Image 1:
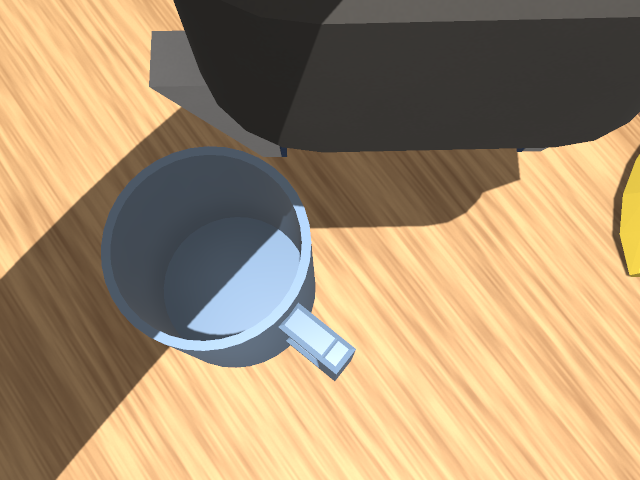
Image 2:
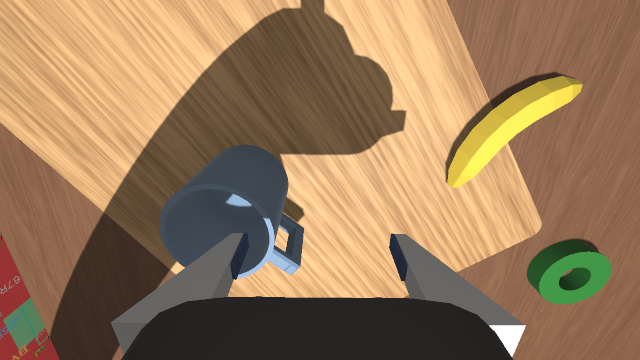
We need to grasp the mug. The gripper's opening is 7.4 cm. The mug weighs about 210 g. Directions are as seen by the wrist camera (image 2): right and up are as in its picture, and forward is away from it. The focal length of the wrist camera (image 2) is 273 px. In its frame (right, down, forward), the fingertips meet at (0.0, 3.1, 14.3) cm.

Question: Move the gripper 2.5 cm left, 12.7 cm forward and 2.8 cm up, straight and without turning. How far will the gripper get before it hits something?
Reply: About 9.7 cm

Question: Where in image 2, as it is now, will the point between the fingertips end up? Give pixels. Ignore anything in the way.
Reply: (294, 183)

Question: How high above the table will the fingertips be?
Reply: -0.3 cm

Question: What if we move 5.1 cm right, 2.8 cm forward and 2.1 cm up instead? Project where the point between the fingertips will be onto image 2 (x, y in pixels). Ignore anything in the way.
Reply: (401, 196)

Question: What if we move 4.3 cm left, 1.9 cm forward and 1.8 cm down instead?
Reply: (247, 262)
